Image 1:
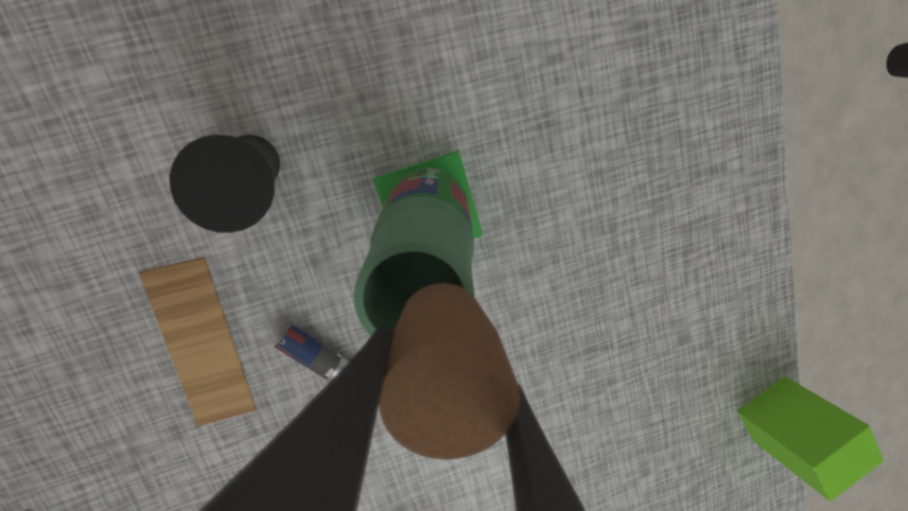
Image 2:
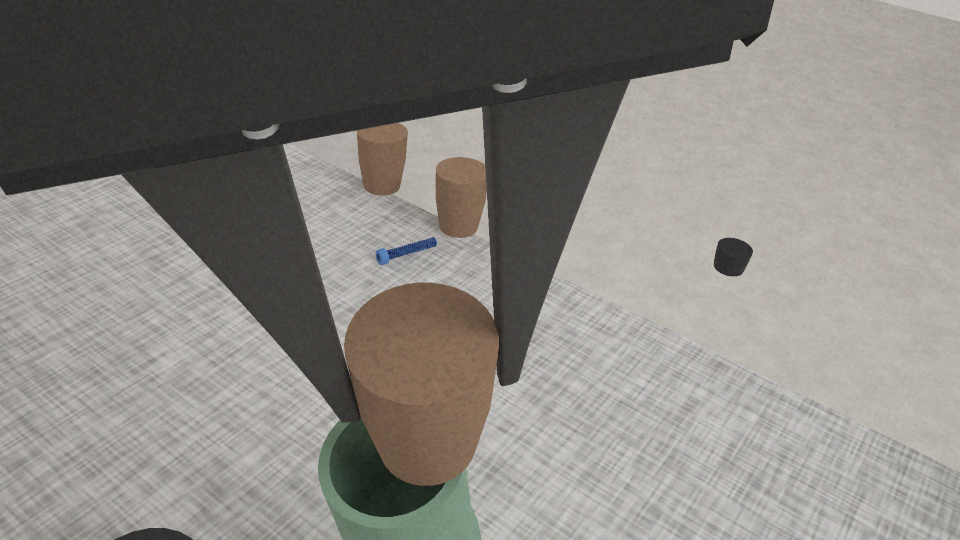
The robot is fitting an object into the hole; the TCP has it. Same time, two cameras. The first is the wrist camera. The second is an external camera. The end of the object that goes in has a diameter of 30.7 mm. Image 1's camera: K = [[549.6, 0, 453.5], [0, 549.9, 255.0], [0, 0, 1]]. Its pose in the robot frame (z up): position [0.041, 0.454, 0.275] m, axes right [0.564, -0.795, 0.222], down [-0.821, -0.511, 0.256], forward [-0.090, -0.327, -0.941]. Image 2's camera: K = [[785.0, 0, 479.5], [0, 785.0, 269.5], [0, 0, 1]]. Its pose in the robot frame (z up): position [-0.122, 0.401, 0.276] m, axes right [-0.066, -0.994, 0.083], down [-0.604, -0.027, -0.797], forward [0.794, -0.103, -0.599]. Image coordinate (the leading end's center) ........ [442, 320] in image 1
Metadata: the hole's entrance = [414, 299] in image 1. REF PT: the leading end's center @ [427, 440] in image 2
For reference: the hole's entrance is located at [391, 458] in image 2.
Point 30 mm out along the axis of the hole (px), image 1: [406, 347]
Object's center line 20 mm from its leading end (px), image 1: [445, 355]
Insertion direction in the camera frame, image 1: [-0.01, -0.32, 0.95]
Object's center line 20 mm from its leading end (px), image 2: [425, 395]
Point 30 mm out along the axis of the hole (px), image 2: [374, 391]
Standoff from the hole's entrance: 5 mm
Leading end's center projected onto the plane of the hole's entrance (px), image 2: [429, 450]
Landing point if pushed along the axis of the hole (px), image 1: [442, 313]
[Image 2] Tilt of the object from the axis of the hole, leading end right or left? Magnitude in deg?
4 degrees left
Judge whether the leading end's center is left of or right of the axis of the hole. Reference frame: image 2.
Right
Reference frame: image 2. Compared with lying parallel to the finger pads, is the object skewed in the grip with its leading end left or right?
Left
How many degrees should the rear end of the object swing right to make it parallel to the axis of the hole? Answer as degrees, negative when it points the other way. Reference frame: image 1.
-4
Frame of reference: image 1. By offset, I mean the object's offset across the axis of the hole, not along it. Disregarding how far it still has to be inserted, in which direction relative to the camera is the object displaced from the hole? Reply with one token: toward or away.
away
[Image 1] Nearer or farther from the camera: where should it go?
nearer
